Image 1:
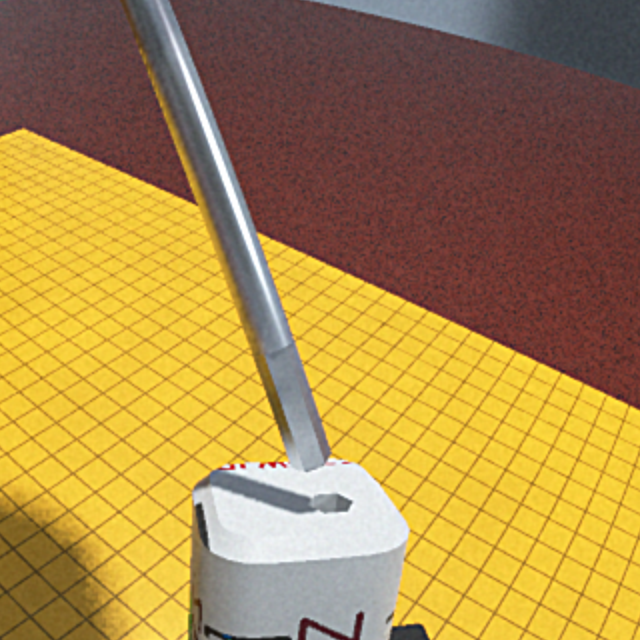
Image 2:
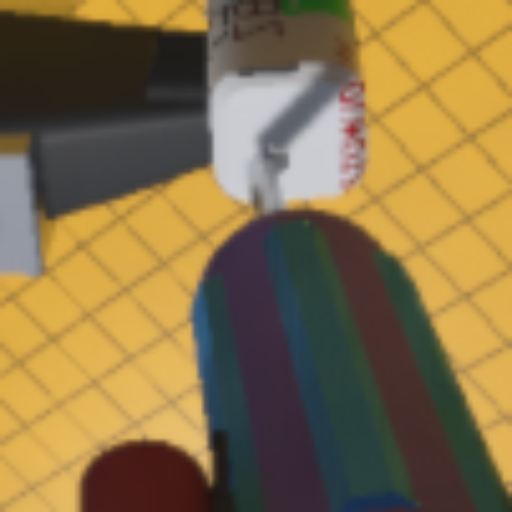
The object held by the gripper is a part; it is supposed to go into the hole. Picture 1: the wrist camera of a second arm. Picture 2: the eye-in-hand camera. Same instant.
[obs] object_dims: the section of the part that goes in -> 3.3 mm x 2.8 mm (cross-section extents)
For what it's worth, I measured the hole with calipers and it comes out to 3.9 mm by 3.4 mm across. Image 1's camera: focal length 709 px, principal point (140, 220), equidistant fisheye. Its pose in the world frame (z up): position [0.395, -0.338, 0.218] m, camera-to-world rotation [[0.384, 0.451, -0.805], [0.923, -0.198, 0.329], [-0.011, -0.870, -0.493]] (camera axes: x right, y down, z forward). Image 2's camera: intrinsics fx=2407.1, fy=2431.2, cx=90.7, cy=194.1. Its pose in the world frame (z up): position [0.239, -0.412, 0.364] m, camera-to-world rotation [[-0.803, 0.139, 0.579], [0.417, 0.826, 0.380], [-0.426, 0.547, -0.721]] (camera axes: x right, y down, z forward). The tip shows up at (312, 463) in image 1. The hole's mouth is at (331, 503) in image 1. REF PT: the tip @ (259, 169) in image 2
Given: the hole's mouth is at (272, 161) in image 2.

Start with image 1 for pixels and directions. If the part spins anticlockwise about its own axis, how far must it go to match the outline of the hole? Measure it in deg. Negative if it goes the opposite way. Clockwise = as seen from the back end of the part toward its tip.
+4
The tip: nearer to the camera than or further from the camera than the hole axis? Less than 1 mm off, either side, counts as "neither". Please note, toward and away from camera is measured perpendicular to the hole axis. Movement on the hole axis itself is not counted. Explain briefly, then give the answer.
Image 1: tip at (312, 463), hole at (331, 503)
Image 2: tip at (259, 169), hole at (272, 161)
Let g be the gap along the axis, d the offset away from image 1's camera, and s the offset to the right in image 1
s ≈ -1.8 mm
In image 1 it looks 3.0 mm out along the axis: 0.89 g + 0.47 d + 0.01 s = 3.0
In image 2 it looks -1.4 mm across the axis (right is positive): 0.95 d - 0.3 s = -1.4
Solving: g = 4.5 mm, d = -2.0 mm
Final answer: nearer
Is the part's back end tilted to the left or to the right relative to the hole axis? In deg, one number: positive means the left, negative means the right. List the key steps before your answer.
Tip at (312, 463)
30 mm back along its center line: (177, 85)
If it were straight, that would be at (325, 59)
The difference has a component of 146.7 px to the left
At about 14.02 px/mm, that's 146.7 / 14.02 = 10.5 mm
Its back end leans asin(10.5 / 30) = 20° that way, so its tip points to the right
Final answer: +20
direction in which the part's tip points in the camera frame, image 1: [0.35, 0.94, 0.04]
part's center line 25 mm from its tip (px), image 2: (278, 237)
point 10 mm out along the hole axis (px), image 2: (276, 218)
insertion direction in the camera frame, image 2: [0.02, -0.58, 0.81]
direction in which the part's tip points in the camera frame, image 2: [0.00, -0.26, 0.97]
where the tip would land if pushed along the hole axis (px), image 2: (257, 144)
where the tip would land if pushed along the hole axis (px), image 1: (308, 513)
